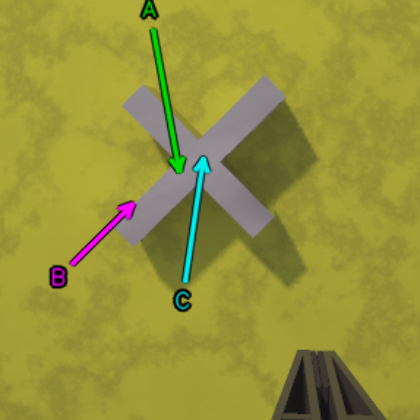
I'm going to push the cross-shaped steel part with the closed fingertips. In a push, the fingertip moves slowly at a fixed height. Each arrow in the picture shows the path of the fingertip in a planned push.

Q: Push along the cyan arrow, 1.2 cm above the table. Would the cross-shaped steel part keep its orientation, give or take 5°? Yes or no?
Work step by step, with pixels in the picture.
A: The push goes from (185, 280) to (203, 158).
In the picture, it goes mostly up.
The center of mass is at (202, 160).
The push's line passes through the center of mass.
Pushing up, through the center of mass, slides it with almost no turn.
Answer: Yes
